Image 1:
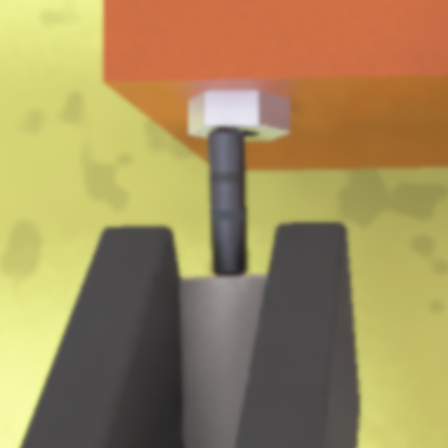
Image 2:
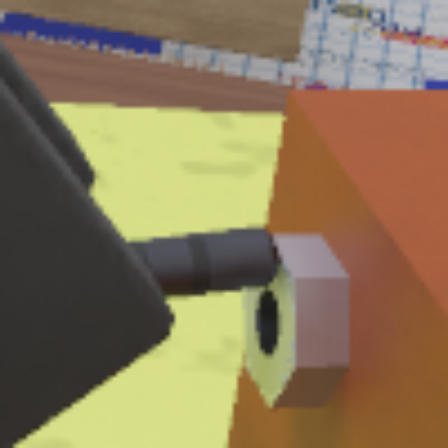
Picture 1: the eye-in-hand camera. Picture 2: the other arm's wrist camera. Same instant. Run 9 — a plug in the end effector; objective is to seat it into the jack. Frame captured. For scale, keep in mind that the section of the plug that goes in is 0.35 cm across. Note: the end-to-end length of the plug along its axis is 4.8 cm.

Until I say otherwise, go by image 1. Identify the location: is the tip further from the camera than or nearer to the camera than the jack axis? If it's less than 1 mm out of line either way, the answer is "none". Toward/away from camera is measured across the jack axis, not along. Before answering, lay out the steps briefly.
Image 1: tip at (226, 128), jack at (239, 132)
Image 2: tip at (271, 255), jack at (268, 322)
Let g be the gap along the axis, d the offset away from image 1's camera, and s the offset to the right in image 1
s ≈ -1.3 mm
In image 1 it looks -0.4 mm out along the axis: 0.98 g + 0.17 d = -0.4
In image 2 it looks -3.8 mm across the axis (down is positive): 0.76 d + 0.65 s = -3.8
Solving: g = 0.3 mm, d = -3.9 mm
Final answer: Nearer
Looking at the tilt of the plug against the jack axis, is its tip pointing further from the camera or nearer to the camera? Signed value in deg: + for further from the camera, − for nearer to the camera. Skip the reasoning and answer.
-6
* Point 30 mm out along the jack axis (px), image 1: (239, 444)
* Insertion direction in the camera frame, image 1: [-0.02, -0.99, 0.11]
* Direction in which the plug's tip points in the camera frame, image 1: [-0.03, -1.00, 0.01]
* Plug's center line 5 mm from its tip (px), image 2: (187, 265)
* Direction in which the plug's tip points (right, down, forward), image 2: [0.96, -0.13, 0.25]
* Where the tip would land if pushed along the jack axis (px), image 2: (276, 255)
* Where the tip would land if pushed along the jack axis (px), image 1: (226, 125)
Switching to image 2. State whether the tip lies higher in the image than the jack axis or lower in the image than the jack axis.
Higher
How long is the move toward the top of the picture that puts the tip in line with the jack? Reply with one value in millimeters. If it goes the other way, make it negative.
-3.8
